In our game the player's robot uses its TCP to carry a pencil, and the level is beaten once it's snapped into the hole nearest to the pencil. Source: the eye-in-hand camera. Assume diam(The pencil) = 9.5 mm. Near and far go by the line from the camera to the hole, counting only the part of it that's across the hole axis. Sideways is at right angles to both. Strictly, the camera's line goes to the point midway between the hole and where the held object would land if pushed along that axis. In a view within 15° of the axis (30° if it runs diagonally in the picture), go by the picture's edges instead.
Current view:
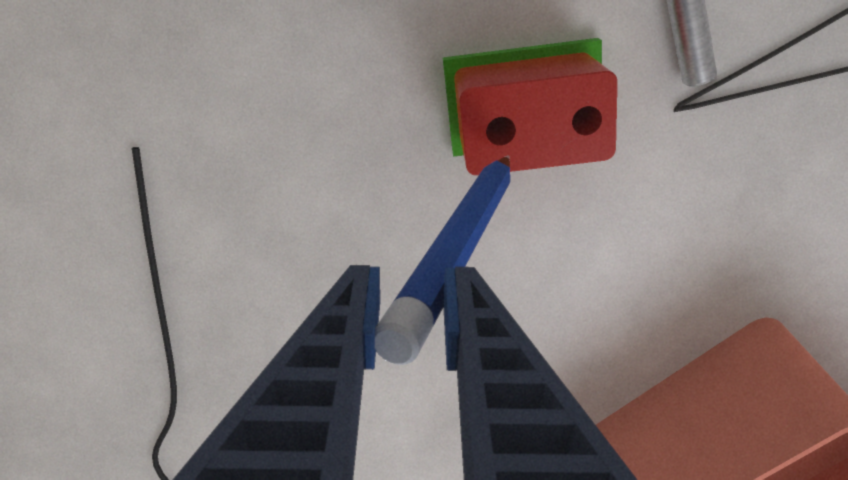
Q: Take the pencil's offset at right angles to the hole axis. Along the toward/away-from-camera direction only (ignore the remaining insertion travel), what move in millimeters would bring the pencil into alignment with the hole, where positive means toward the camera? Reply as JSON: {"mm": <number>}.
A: {"mm": 8}
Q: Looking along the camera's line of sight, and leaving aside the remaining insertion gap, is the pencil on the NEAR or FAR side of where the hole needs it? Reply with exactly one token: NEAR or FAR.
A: FAR
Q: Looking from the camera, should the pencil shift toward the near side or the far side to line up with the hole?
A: Near side
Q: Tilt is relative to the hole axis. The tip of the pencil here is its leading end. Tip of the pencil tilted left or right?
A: Right
